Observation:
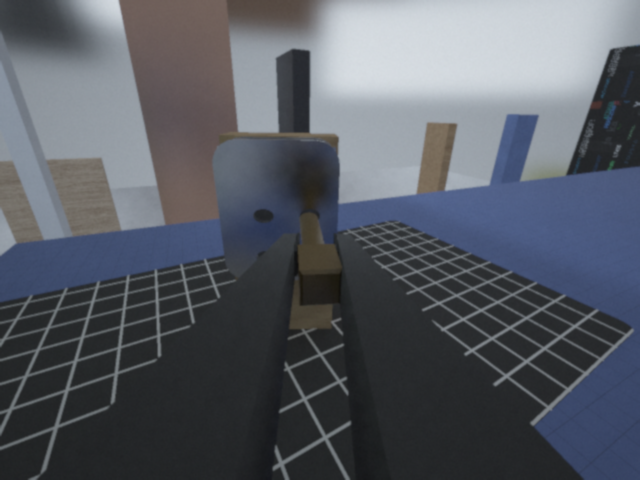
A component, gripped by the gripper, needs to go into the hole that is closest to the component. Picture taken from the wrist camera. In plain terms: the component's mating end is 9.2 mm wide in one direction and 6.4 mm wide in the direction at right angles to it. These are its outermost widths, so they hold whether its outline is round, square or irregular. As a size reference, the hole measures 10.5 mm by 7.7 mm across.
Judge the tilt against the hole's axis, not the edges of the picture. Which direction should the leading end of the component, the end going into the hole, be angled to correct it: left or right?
right

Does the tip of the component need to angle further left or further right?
Further right
